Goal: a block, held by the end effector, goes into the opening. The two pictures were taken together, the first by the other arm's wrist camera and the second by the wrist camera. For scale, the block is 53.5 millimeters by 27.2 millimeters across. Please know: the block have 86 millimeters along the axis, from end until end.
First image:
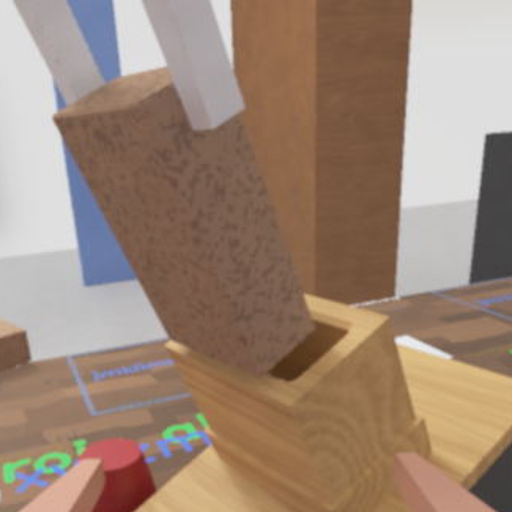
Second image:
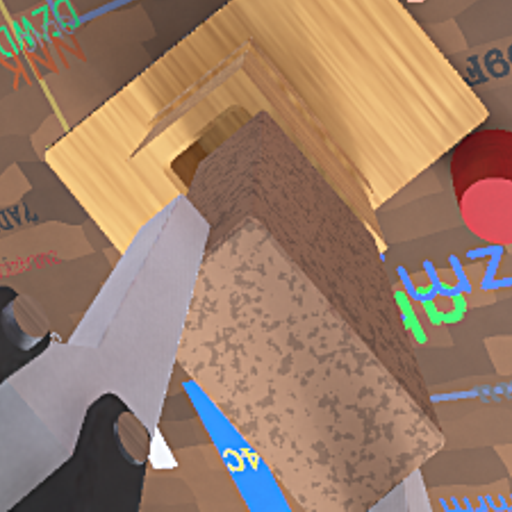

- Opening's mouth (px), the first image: (266, 332)
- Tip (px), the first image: (237, 335)
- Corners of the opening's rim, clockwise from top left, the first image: (194, 337), (247, 295), (350, 326), (290, 379)
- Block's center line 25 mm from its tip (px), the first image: (211, 275)
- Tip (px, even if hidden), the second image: (286, 202)
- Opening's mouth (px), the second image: (256, 204)
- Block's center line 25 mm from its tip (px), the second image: (287, 235)
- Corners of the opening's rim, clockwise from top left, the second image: (166, 165), (236, 108), (347, 243), (276, 301)
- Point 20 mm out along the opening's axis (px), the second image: (254, 230)
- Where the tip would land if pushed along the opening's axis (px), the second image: (286, 197)
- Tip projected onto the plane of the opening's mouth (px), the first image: (241, 343)
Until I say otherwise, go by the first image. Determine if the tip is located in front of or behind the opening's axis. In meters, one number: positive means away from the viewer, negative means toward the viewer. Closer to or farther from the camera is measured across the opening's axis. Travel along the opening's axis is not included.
-0.0005
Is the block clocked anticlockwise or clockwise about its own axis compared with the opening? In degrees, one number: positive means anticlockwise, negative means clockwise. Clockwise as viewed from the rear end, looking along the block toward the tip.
1
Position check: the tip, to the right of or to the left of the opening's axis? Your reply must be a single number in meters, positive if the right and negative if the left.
-0.0096
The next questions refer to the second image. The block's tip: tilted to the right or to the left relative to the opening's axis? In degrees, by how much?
0°
